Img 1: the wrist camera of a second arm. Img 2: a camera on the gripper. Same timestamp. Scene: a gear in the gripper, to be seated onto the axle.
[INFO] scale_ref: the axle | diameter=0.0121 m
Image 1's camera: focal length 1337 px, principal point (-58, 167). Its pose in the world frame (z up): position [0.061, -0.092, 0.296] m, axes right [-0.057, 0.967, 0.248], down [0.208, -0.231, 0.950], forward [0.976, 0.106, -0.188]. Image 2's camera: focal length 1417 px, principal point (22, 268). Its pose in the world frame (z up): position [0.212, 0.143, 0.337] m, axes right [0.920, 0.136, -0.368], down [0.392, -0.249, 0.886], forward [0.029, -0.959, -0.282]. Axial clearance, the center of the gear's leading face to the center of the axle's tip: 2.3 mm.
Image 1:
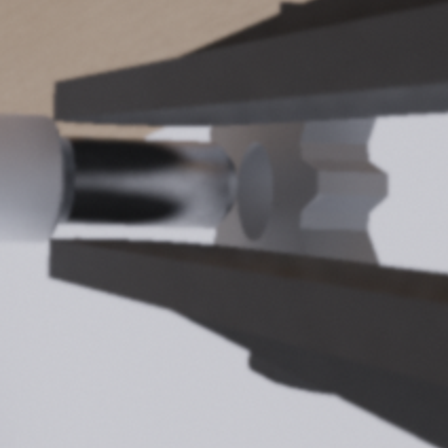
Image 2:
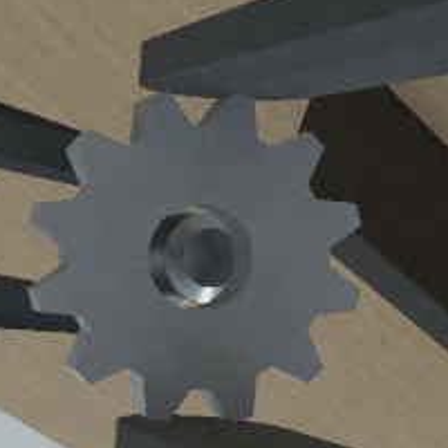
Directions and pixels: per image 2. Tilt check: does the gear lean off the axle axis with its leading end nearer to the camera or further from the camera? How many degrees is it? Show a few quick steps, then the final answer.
If it were straight, the gear would be seen about 17° from end-on
It's seen about 13° from end-on
Its rear end leans 17 - 13 = 4° nearer to the camera, so its leading end points further from the camera
So: further, 4°
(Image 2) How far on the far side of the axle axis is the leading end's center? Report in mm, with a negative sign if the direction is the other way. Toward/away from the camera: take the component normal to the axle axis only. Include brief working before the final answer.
Image 2: leading end at (184, 257), axle at (211, 258)
Image 1: leading end at (254, 191), axle at (225, 185)
Let g be the gap along the axis, d the offset away from image 2's camera, and s the offset downward in image 2
s ≈ 0.1 mm
In image 2 it looks -3.6 mm out along the axis: 0.3 g + 0.95 d = -3.6
In image 1 it looks 3.8 mm out along the axis: 0.92 g - 0.39 d - 0.05 s = 3.8
Solving: g = 2.2 mm, d = -4.5 mm
So: -4.5
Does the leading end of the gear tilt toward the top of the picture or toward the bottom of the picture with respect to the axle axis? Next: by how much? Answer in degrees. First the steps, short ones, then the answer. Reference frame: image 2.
Leading end at (184, 257)
10 mm back along its center line: (202, 257)
If it were straight, that would be at (207, 258)
The difference has a component of 0.9 px toward the top of the picture
At about 8.01 px/mm, that's 0.9 / 8.01 = 0.1 mm
Its rear end leans asin(0.1 / 10) = 1° that way, so its leading end points toward the bottom of the picture
So: down, 1°
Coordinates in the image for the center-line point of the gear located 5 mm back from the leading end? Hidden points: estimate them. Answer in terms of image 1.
(289, 192)
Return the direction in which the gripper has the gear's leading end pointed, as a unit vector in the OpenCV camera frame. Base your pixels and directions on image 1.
[-0.99, -0.03, -0.13]
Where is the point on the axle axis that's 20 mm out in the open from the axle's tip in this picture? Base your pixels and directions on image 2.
(262, 261)
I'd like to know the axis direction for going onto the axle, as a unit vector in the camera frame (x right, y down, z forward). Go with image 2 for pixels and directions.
[-0.17, -0.03, 0.98]
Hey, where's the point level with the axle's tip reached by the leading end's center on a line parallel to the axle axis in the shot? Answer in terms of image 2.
(179, 256)
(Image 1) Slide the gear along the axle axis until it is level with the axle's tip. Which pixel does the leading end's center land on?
(238, 191)
